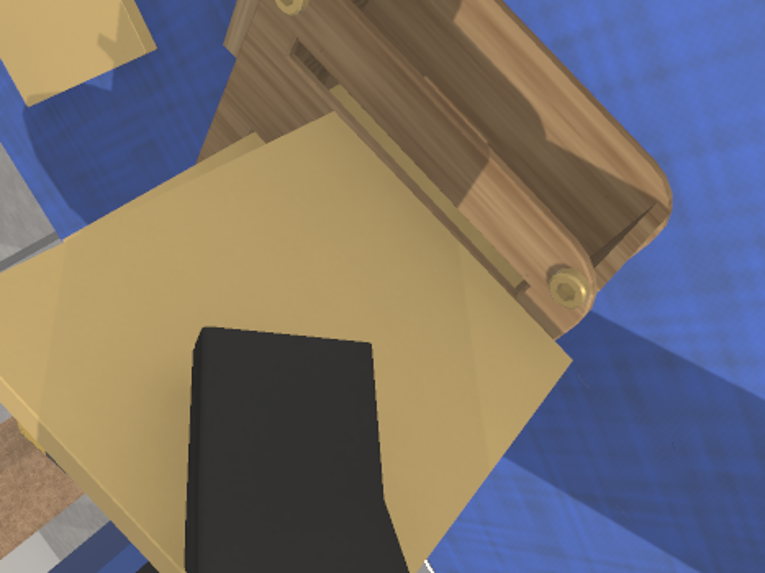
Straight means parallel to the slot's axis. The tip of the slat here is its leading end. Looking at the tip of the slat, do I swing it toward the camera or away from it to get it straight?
Toward
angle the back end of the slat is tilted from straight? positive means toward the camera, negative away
+10°
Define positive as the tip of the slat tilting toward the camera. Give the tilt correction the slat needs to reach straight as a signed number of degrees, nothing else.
10
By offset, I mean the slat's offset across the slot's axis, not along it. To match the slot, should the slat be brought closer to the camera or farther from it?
Farther
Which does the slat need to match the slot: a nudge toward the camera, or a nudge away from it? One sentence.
It needs a nudge away from the camera.
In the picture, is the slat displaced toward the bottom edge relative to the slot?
Yes
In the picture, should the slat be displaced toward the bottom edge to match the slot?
No
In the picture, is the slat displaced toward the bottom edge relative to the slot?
Yes
